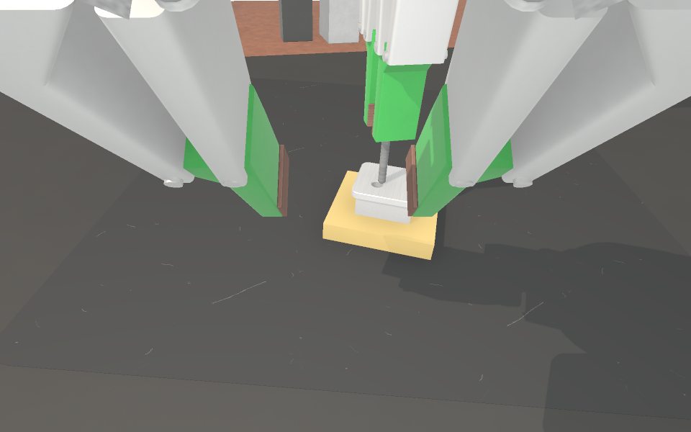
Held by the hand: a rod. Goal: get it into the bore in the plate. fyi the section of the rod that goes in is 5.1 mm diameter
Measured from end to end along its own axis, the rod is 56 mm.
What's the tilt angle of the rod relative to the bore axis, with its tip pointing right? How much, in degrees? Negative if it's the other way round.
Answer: 1.0

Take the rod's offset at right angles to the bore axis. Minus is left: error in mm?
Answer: 2.8 mm

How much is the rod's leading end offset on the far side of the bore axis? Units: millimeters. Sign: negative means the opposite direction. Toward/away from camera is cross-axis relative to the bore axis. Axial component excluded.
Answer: 2.7
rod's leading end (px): (381, 182)
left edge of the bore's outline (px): (371, 183)
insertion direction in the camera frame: [-0.05, 0.78, 0.62]
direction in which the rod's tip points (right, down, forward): [-0.03, 0.78, 0.62]
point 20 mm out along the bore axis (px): (380, 157)

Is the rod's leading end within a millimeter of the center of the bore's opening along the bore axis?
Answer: yes
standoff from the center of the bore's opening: 0.2 mm
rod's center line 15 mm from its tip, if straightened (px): (384, 162)
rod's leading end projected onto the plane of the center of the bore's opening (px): (381, 182)
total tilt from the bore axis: 1.0°
